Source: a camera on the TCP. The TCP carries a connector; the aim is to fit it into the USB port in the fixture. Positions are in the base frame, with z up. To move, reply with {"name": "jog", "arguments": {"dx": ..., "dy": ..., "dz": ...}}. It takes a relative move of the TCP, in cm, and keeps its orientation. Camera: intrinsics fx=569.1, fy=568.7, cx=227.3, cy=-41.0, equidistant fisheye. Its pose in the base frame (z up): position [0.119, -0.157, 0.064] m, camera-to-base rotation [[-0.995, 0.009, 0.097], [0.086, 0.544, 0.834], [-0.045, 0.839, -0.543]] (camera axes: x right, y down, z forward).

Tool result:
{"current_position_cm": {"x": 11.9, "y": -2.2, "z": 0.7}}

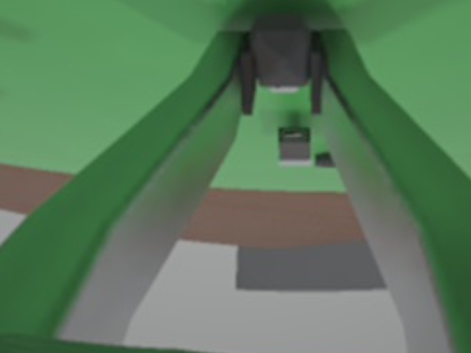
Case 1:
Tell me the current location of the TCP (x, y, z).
{"x": 11.9, "y": -2.2, "z": 0.7}
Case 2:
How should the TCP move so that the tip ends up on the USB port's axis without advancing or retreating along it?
{"name": "jog", "arguments": {"dx": -0.2, "dy": 0.0, "dz": 0.1}}
